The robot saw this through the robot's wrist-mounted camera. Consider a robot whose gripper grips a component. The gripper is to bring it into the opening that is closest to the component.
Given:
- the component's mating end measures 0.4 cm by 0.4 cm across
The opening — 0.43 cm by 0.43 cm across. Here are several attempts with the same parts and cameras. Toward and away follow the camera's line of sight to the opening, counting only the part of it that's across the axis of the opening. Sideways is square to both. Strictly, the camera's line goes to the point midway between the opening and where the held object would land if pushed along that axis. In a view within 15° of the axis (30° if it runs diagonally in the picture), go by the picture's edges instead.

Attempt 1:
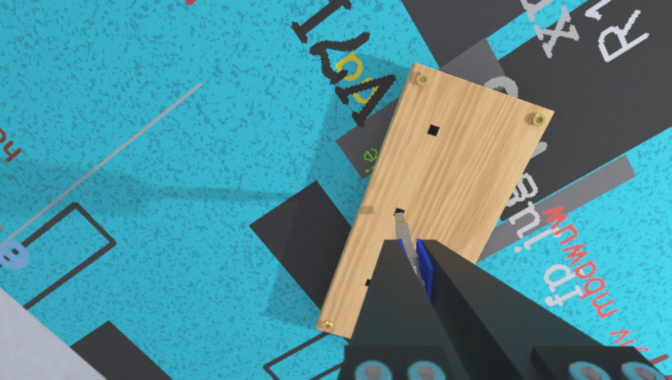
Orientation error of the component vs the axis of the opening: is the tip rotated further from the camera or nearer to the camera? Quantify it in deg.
nearer, 2°
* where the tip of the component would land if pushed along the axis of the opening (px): (397, 211)
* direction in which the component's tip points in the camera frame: [0.04, -0.38, 0.92]

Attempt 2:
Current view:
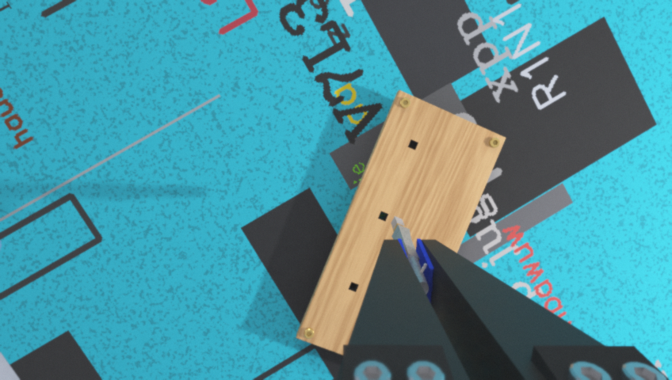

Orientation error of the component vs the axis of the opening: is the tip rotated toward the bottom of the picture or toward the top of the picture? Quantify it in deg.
up, 15°
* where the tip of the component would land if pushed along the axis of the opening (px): (384, 214)
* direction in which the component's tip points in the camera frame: [0.01, -0.32, 0.95]

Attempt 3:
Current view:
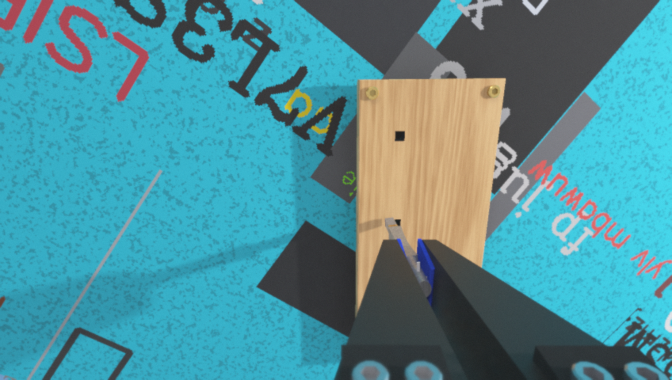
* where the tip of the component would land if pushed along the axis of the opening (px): (387, 219)
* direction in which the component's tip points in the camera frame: [-0.06, -0.31, 0.95]

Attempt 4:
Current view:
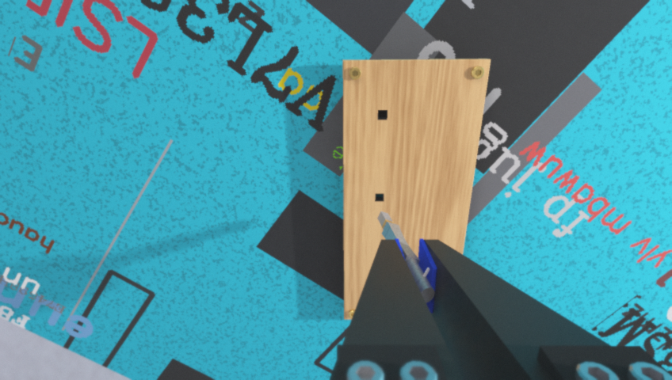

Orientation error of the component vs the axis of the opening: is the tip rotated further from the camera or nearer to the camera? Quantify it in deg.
nearer, 2°
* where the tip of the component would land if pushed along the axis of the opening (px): (379, 199)
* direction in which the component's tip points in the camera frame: [-0.14, -0.39, 0.91]

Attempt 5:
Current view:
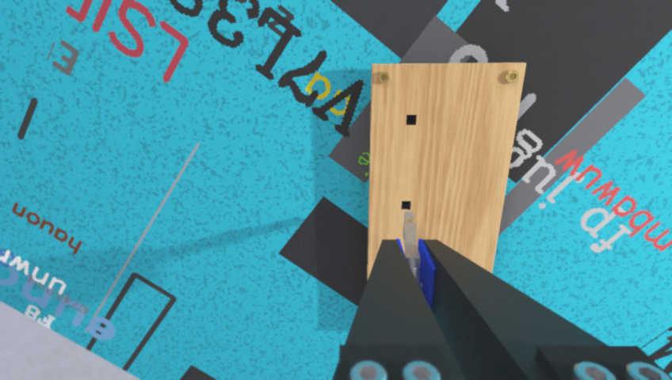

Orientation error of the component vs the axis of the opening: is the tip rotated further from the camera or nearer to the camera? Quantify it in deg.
nearer, 2°
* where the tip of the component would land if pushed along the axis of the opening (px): (406, 205)
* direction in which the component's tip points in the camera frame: [0.13, -0.41, 0.90]

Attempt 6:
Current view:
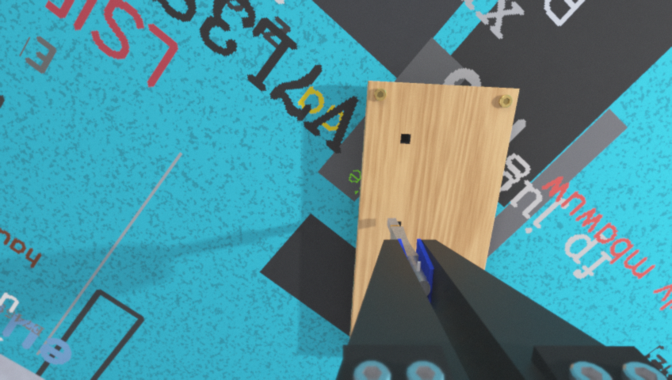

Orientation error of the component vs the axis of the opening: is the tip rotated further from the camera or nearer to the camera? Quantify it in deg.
nearer, 1°
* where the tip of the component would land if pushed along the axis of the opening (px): (390, 218)
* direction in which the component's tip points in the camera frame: [-0.04, -0.31, 0.95]

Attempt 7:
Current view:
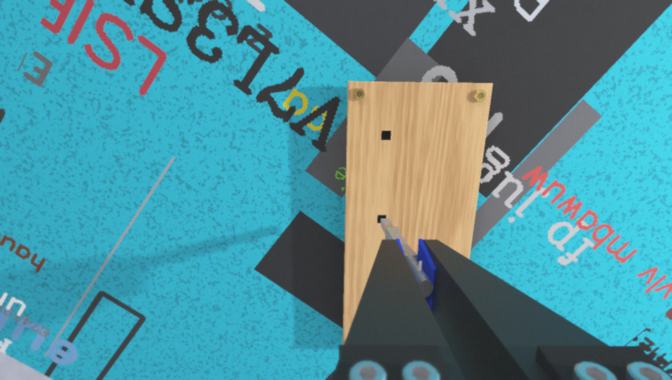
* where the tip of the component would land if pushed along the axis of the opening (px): (382, 213)
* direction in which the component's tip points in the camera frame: [-0.11, -0.30, 0.95]

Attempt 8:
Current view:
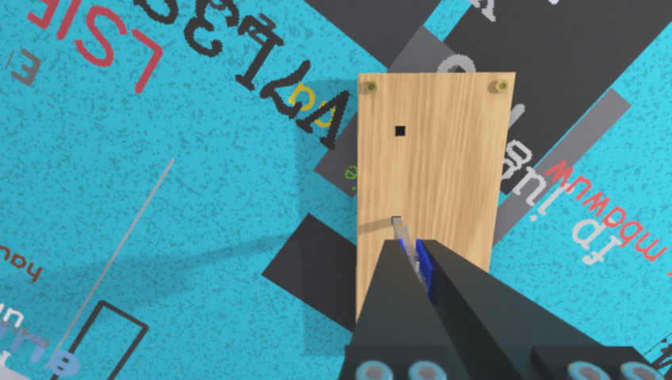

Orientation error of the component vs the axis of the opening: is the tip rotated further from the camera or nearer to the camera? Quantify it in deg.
0°
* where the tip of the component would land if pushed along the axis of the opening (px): (396, 220)
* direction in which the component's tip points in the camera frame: [0.01, -0.32, 0.95]
